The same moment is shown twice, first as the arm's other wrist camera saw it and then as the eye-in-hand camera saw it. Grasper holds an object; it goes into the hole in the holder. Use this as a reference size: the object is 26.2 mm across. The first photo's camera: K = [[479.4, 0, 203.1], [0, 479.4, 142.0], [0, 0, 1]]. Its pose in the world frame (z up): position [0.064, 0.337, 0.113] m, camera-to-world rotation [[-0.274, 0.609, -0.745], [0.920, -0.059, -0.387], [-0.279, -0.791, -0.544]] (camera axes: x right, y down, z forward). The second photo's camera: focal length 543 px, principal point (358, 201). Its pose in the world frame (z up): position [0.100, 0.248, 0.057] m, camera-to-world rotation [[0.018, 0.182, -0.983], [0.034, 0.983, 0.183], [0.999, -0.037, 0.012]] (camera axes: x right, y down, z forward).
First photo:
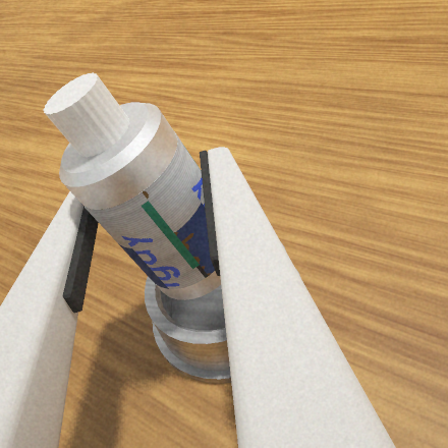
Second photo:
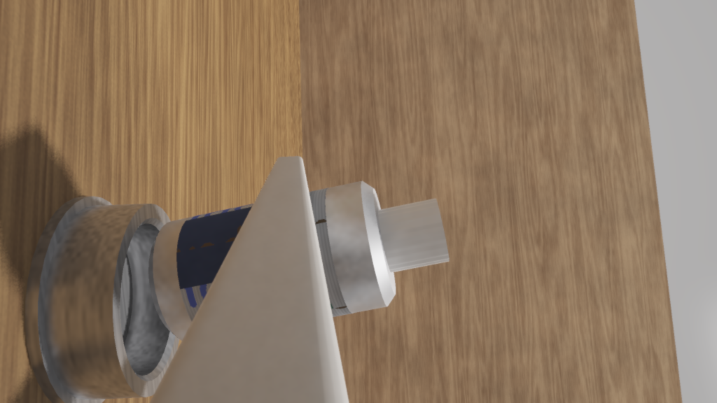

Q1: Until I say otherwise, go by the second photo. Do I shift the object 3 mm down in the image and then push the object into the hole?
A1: No. Swing the object's tail end 8.5° down in the image and 7.8° away from the camera, pivoting on its leading end. Then make that move, and guide it straight in.
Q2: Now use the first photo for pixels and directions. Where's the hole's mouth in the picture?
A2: (215, 274)
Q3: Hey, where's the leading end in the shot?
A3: (202, 260)
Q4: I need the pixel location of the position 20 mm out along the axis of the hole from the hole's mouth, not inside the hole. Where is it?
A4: (193, 222)
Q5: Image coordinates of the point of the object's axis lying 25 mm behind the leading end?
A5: (153, 198)
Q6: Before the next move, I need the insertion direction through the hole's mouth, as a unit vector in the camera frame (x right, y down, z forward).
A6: [0.28, 0.79, 0.54]
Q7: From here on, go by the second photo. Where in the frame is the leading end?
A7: (175, 282)
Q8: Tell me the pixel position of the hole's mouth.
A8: (154, 297)
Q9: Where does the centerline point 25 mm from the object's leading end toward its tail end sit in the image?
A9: (287, 260)
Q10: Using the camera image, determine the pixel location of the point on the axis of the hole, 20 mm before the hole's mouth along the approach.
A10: (248, 293)
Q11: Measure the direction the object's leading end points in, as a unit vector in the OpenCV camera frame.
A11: [-0.97, 0.20, 0.10]
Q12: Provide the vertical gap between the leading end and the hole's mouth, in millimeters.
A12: 4
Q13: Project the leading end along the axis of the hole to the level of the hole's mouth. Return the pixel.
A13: (154, 283)
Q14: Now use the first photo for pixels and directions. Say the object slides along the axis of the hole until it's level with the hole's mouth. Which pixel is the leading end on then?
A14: (206, 270)
